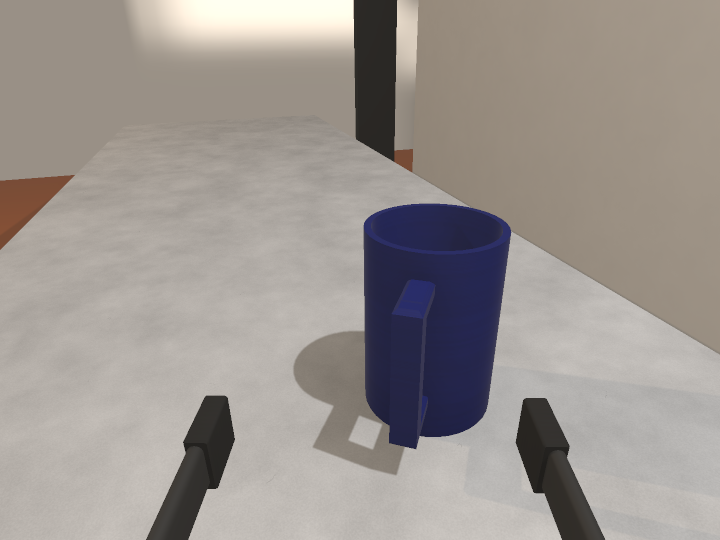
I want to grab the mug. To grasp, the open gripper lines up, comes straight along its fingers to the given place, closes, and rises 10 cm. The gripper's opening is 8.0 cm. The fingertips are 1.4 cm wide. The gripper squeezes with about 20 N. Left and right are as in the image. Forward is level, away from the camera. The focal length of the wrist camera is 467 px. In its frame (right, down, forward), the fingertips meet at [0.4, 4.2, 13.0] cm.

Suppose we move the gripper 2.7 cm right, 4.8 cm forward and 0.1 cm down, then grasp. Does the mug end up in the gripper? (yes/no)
no

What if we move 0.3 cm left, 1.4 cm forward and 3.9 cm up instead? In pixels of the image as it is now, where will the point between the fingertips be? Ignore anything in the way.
[362, 271]

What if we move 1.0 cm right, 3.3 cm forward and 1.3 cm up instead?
[402, 317]

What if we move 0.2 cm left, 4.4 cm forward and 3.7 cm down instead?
[366, 410]

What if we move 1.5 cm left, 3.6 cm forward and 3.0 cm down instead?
[330, 411]
